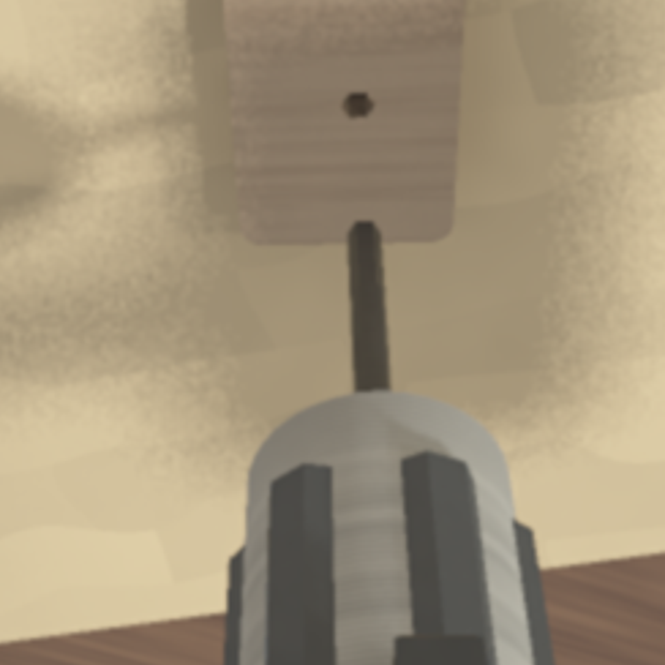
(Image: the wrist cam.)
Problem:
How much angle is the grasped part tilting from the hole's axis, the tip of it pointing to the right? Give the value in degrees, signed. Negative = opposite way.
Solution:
0

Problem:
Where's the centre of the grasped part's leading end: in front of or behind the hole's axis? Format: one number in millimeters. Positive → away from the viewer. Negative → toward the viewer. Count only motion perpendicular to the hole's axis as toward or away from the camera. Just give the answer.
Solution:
-0.8

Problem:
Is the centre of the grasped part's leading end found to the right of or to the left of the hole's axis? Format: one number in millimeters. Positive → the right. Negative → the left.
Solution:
0.1

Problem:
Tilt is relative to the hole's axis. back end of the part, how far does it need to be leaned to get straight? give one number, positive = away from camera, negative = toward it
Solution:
+3°

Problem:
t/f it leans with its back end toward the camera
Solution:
true
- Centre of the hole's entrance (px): (357, 106)
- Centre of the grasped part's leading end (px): (364, 232)
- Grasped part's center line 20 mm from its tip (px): (371, 369)
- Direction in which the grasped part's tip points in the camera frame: [0.00, -0.62, 0.78]
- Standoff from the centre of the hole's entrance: 22.4 mm
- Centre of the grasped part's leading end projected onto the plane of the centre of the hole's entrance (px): (358, 100)
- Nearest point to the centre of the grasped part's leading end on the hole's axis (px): (363, 238)
